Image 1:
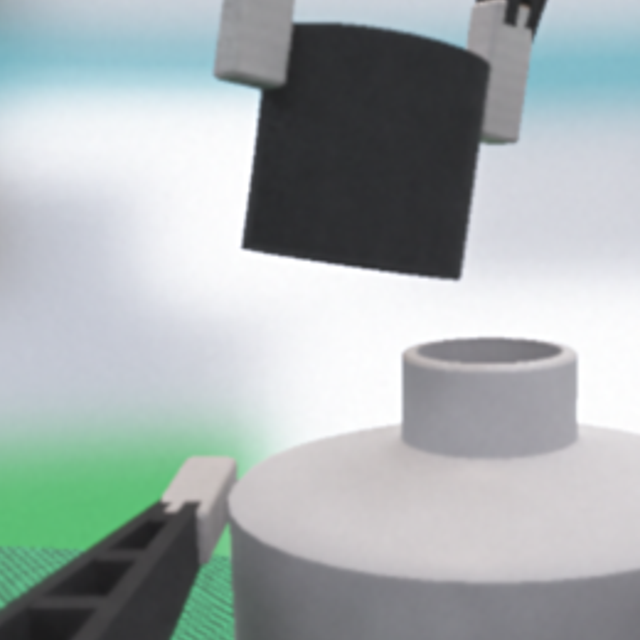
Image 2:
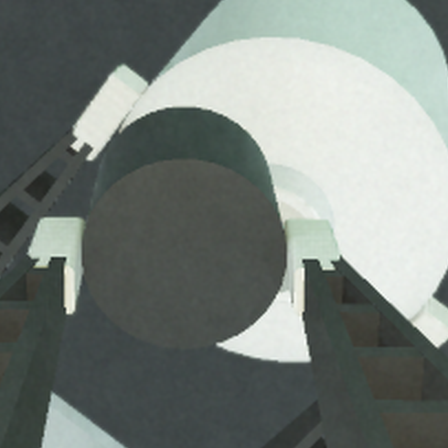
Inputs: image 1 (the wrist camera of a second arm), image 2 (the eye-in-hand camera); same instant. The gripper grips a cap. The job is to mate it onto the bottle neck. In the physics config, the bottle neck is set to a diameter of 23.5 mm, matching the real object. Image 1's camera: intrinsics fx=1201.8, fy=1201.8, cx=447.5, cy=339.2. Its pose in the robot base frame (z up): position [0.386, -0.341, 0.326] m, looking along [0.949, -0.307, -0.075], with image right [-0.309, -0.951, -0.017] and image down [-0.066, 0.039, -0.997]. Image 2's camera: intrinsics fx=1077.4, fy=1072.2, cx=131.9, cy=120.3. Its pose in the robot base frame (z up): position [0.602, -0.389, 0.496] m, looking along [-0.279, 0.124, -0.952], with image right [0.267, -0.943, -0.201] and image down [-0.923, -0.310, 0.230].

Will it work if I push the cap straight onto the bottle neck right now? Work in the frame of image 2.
No. Tilt the cap's rear end 10° to the left and 7° away from the viewer, pivoting on its leading end. Shift the cap 17 mm to the right and 9 mm away from the viewer. Then slide it straight on.
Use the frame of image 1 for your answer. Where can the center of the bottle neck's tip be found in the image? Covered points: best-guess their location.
(489, 350)
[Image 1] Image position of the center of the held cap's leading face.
(351, 266)
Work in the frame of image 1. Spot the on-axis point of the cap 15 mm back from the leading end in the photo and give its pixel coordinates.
(366, 154)
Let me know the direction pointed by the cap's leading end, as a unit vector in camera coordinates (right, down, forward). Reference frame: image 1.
[-0.14, 0.99, 0.02]
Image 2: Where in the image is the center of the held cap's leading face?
(183, 189)
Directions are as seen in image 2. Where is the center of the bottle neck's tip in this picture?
(263, 246)
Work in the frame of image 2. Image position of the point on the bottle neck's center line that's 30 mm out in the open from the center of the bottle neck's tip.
(236, 327)
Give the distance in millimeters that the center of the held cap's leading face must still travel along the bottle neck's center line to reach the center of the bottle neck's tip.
11 mm
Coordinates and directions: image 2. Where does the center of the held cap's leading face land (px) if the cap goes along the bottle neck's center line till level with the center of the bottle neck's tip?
(196, 167)
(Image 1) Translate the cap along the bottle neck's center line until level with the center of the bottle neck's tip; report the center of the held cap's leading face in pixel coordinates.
(352, 344)
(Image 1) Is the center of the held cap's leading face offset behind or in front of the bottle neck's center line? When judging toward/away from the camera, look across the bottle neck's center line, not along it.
Behind
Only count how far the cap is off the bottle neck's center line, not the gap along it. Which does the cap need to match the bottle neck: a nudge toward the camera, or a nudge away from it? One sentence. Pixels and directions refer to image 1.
It needs a nudge toward the camera.
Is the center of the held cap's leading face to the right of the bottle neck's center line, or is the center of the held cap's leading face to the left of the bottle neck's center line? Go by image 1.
Left
